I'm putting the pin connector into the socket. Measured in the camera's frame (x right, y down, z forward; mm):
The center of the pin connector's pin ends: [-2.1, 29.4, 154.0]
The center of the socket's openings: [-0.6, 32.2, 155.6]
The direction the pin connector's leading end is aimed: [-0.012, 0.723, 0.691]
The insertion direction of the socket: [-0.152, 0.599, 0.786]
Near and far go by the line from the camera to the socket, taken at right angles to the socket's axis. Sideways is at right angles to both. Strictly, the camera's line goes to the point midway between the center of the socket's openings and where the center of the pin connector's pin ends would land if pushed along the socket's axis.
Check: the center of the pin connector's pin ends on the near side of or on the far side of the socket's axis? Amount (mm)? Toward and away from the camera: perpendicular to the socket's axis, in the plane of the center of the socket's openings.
far side, 0.6 mm

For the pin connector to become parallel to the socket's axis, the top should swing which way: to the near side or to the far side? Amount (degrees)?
near side, 6°

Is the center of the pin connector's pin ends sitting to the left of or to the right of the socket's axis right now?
left

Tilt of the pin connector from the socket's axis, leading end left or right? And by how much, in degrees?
right, 10°
